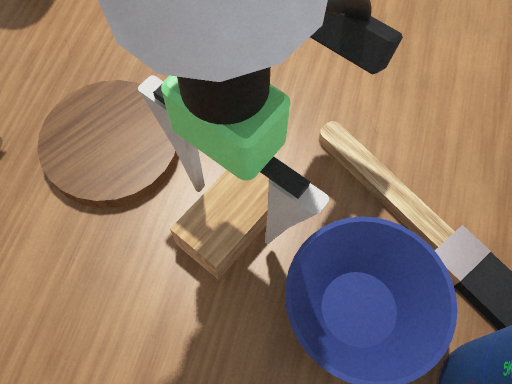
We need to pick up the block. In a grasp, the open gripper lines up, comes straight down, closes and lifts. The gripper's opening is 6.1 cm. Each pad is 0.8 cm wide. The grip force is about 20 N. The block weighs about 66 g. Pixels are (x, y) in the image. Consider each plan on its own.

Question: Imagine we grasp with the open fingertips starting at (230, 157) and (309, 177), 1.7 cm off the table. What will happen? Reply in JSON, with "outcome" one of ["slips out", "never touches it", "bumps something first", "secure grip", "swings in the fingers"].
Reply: {"outcome": "slips out"}

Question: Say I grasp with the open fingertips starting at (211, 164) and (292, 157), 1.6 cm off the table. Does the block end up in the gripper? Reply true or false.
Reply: false

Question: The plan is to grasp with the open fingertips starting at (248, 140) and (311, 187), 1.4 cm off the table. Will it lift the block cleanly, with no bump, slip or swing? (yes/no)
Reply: no

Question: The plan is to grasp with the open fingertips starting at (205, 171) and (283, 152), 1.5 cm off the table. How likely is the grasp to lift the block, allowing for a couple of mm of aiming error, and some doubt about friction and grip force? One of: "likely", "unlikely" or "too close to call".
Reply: unlikely

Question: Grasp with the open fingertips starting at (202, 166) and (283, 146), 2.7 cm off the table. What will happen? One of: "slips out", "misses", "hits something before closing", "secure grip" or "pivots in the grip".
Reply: slips out

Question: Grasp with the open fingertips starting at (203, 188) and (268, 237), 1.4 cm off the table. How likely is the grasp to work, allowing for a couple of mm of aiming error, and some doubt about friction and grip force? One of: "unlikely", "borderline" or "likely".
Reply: likely

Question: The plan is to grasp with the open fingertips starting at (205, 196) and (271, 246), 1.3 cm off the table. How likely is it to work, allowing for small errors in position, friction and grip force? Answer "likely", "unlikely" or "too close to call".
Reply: likely

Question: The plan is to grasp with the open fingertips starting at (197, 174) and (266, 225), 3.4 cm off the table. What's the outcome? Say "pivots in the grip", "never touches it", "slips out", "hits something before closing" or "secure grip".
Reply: never touches it
